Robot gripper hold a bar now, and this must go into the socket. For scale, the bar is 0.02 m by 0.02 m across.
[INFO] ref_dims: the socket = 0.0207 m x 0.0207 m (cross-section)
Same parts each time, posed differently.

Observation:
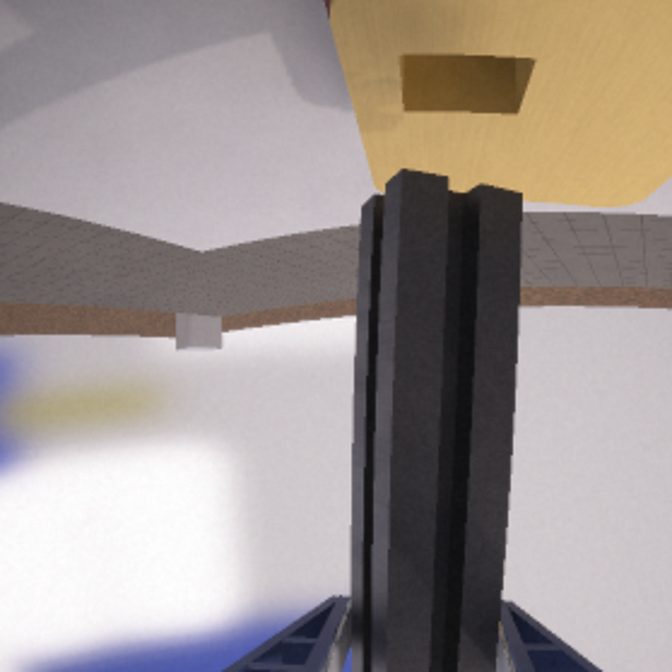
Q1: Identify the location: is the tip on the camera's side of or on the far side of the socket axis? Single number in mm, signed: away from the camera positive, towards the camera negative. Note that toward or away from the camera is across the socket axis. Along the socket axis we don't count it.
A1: 3.1
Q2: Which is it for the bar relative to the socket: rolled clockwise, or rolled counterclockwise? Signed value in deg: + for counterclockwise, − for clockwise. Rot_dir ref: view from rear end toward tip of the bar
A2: -23.1
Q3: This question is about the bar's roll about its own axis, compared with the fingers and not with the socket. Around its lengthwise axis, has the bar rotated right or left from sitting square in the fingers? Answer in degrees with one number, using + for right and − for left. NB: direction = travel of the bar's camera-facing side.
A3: 23.1
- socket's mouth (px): (464, 85)
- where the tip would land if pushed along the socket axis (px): (436, 94)
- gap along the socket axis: 20.5 mm

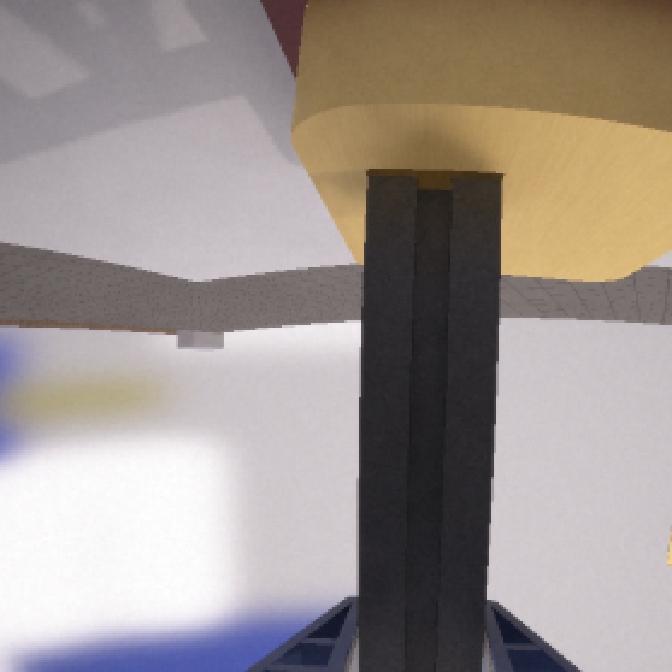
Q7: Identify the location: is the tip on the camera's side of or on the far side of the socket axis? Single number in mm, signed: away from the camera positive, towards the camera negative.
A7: 0.0
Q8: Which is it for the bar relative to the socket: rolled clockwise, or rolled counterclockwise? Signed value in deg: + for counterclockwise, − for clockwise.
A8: 0.0
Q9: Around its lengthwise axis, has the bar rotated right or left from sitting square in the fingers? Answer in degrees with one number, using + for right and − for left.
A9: 0.0
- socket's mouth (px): (434, 192)
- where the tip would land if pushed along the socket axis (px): (434, 192)
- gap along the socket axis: 1.1 mm

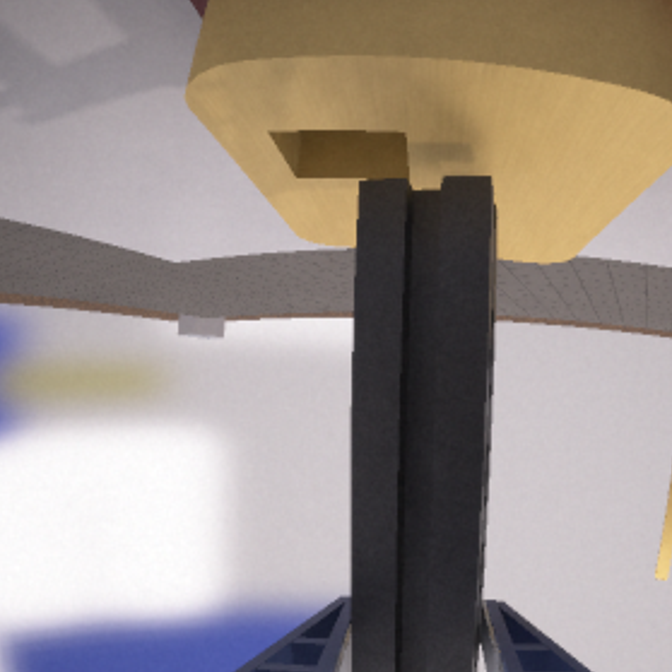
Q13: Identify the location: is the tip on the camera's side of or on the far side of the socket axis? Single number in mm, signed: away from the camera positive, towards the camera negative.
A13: 1.4
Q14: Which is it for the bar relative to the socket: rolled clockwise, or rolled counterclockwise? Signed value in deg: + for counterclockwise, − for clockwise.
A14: 9.1
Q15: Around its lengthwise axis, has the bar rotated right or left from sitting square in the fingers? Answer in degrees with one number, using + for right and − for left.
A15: -9.1
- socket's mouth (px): (344, 156)
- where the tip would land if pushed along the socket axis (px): (437, 167)
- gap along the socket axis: 5.9 mm

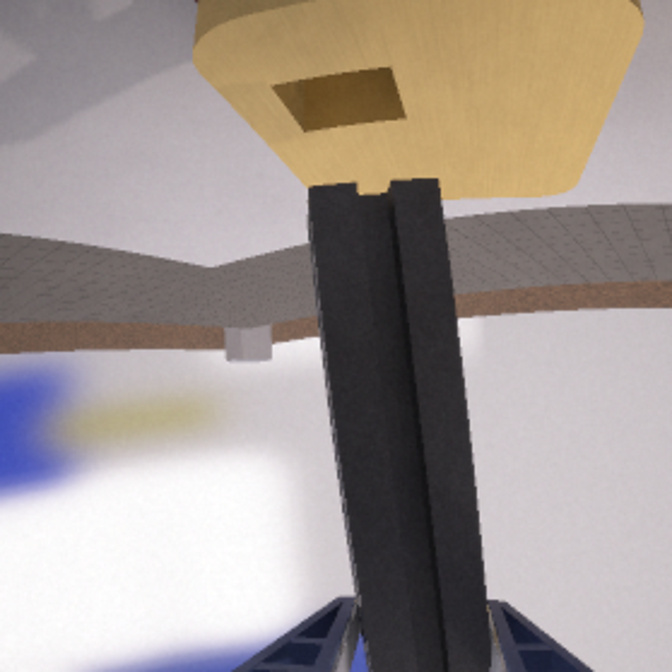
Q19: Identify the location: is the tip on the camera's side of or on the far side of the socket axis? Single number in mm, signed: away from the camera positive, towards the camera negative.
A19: -4.5
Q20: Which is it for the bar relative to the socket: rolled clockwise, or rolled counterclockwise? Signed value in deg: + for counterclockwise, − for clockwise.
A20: -16.8
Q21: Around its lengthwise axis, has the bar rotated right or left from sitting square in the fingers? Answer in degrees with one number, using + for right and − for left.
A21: 11.4
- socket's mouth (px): (342, 101)
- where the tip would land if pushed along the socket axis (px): (364, 89)
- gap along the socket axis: 23.4 mm

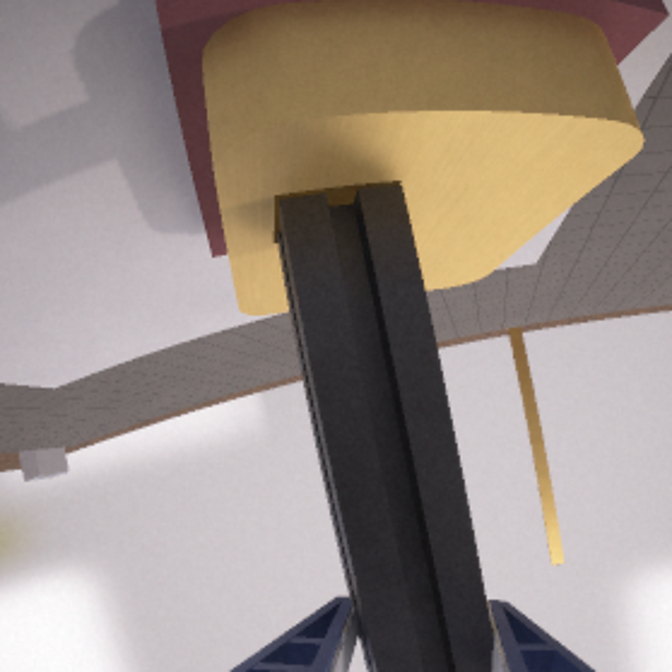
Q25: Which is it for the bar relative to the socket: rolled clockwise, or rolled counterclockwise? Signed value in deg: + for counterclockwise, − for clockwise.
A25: 0.0
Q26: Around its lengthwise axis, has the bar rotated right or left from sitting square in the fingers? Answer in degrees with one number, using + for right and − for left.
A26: 14.9
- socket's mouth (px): (332, 212)
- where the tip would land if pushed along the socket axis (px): (334, 212)
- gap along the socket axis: 0.7 mm

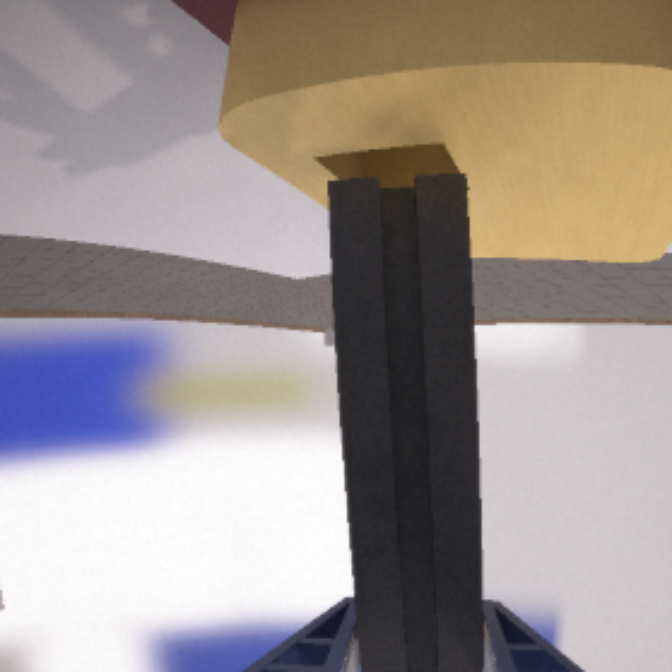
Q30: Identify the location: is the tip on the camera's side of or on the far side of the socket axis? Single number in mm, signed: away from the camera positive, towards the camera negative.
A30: -2.5
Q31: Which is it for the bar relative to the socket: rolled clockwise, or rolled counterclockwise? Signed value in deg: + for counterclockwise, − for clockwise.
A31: -16.7
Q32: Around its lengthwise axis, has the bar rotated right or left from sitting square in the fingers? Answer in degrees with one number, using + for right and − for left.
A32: 2.1
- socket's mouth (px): (396, 172)
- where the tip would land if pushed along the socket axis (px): (399, 167)
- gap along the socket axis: 5.2 mm

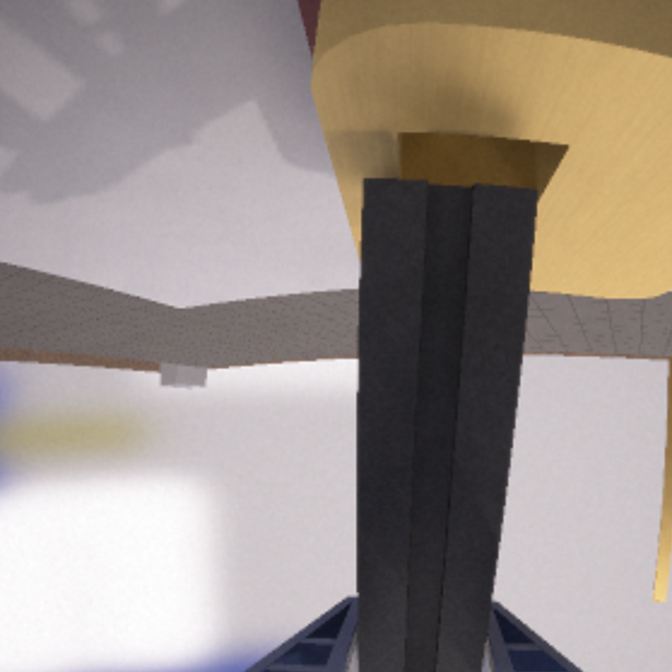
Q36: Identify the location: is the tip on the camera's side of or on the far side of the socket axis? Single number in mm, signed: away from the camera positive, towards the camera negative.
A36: -2.5
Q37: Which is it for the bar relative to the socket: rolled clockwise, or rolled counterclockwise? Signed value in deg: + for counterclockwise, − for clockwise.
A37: 1.7
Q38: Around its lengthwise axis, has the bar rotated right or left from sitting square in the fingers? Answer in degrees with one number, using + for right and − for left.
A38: -0.3
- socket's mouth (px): (476, 171)
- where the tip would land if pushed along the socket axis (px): (449, 162)
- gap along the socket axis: 3.9 mm

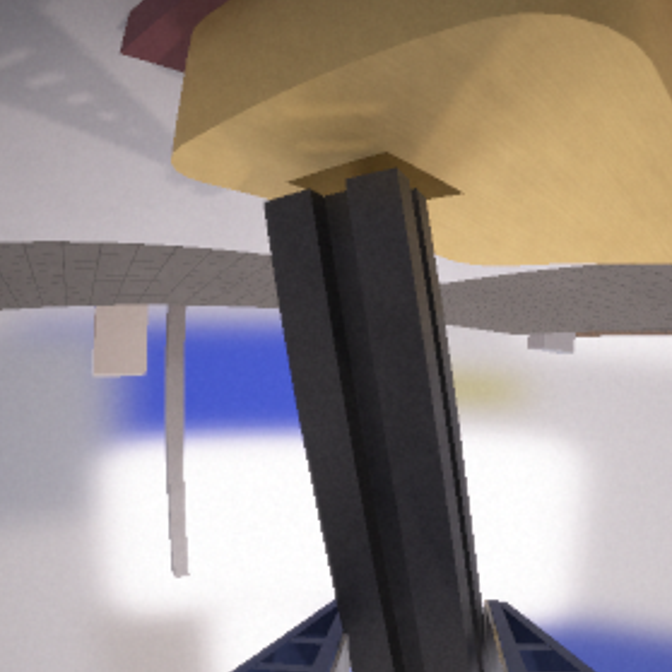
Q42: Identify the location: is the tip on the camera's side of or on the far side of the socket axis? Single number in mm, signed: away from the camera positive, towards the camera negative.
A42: -3.8
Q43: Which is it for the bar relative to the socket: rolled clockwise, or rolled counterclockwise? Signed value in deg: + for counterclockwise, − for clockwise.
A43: -23.2
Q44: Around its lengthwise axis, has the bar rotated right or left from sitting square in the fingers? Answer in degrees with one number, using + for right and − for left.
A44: -11.1
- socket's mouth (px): (376, 185)
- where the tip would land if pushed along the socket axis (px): (351, 176)
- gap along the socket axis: 3.7 mm
